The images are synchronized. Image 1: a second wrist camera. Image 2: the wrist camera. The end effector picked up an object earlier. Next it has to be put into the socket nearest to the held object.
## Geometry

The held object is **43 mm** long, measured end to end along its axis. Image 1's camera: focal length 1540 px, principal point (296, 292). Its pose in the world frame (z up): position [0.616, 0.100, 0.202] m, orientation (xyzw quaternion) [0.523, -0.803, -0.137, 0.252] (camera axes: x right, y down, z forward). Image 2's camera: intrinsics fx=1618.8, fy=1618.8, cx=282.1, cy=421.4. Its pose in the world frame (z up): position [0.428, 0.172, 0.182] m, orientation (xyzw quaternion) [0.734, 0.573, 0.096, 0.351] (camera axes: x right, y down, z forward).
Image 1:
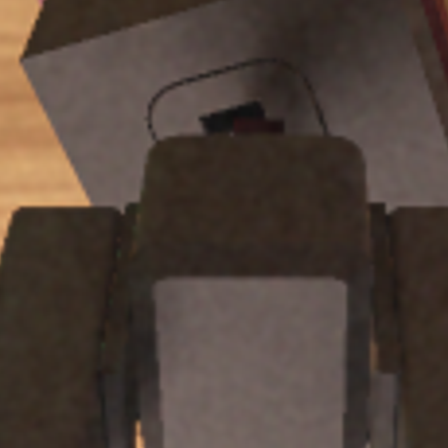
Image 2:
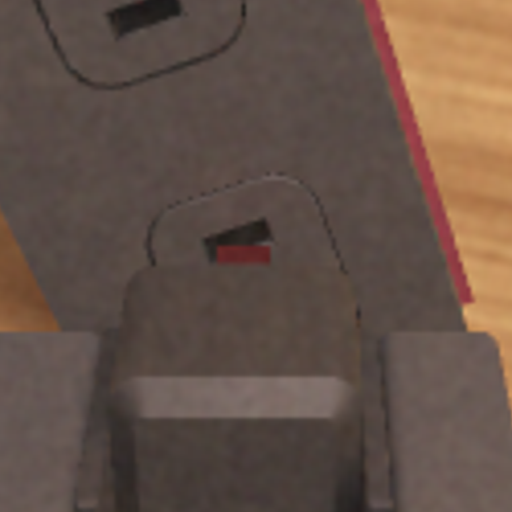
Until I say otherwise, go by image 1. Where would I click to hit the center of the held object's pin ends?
(260, 165)
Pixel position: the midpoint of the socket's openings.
(250, 160)
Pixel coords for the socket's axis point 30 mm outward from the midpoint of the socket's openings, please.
(231, 299)
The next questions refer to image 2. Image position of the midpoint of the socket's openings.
(255, 284)
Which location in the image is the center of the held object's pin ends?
(244, 295)
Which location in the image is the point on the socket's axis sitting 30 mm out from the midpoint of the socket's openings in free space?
(264, 421)
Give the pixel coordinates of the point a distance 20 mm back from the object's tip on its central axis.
(241, 387)
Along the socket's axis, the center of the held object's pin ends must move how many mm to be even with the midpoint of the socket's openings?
2.0 mm
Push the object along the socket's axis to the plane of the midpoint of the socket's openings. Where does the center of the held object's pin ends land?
(244, 287)
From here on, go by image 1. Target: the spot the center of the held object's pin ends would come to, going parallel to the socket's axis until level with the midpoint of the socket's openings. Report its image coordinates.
(261, 157)
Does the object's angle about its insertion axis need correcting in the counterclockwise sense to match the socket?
Yes.
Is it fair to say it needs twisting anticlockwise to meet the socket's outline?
Yes
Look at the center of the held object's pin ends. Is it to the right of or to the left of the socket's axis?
right
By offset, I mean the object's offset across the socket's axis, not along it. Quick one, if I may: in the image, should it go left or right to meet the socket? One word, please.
left
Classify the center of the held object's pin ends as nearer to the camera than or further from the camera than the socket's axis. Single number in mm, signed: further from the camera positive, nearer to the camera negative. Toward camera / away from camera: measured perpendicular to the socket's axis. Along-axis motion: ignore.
-0.6
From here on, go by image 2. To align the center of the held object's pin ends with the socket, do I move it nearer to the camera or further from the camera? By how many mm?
0.4 mm nearer
